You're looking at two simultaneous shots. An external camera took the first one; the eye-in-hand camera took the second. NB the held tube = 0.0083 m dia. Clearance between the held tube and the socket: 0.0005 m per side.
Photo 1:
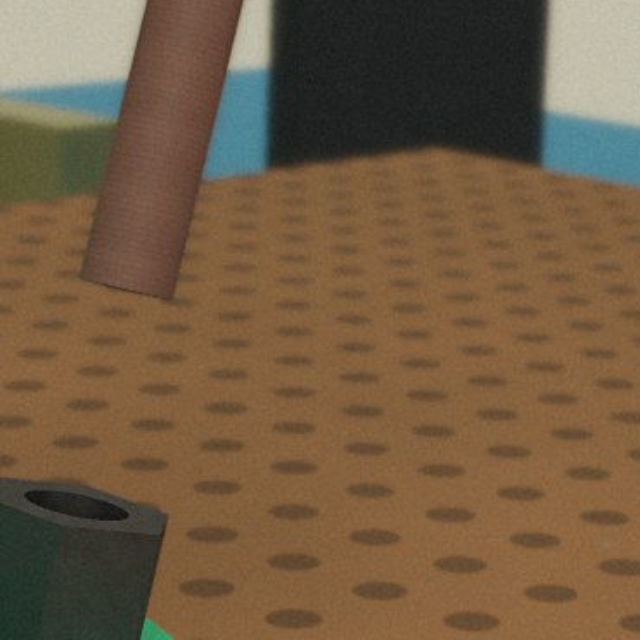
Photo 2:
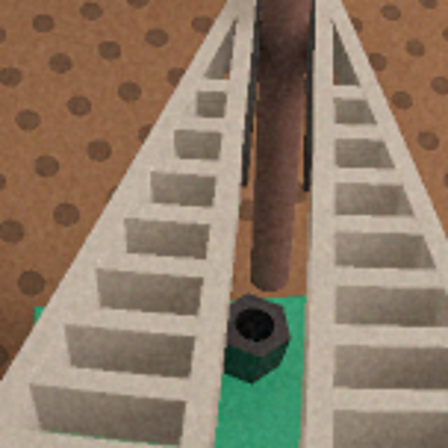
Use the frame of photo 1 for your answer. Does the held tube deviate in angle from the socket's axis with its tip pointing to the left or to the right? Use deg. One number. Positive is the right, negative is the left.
-1
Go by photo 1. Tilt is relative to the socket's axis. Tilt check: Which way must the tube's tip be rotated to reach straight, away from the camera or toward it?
The tip must be rotated 8° away from the camera.
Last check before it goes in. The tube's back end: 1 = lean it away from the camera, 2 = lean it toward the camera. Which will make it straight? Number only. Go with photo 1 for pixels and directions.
2
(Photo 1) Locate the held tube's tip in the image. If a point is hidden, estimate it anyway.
(125, 290)
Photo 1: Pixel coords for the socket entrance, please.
(76, 505)
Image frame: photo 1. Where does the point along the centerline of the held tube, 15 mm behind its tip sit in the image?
(166, 121)
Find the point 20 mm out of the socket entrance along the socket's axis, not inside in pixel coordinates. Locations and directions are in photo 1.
(127, 281)
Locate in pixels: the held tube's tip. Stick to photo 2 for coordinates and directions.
(269, 277)
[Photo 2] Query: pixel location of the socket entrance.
(254, 324)
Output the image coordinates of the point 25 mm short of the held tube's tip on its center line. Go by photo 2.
(274, 198)
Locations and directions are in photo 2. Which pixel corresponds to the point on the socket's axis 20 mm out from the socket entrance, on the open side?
(270, 275)
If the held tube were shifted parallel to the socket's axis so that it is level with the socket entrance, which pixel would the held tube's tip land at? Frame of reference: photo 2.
(254, 324)
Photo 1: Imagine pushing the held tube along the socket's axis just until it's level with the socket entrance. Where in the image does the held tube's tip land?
(76, 504)
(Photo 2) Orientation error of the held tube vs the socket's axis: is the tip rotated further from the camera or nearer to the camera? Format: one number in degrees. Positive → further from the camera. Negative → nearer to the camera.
-1
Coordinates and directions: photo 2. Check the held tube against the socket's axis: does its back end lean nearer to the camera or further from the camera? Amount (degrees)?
1° further
